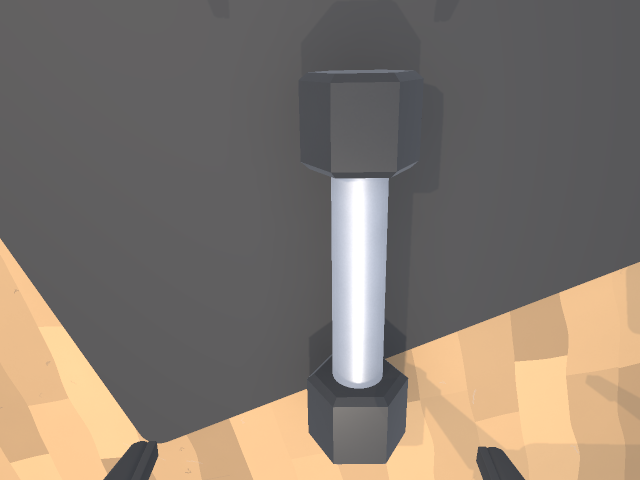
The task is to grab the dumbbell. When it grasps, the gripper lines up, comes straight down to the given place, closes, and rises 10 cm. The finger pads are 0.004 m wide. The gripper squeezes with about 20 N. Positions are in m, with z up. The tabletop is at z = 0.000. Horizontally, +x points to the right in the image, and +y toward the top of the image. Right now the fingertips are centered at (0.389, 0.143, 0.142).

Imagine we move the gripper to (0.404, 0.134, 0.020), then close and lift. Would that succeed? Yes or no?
Yes

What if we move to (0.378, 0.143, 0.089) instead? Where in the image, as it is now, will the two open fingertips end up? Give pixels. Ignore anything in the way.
(172, 326) and (393, 329)

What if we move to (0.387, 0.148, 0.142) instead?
(143, 429) and (466, 435)

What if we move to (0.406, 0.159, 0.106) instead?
(253, 306) and (507, 311)

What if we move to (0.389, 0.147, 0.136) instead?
(164, 414) and (471, 419)

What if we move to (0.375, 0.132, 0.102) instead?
(155, 380) and (387, 384)

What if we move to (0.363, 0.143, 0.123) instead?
(79, 392) and (352, 396)

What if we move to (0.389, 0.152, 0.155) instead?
(132, 460) and (500, 466)
